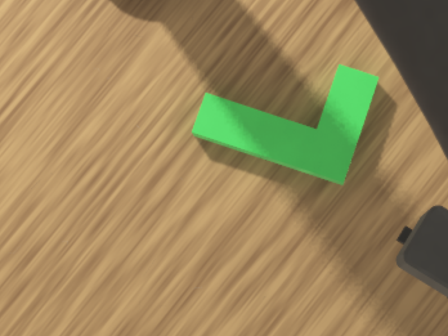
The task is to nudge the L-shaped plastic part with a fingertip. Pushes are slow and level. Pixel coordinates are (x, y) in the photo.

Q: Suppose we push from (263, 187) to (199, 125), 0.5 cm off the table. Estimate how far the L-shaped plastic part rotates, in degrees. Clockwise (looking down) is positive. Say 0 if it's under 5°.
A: 10
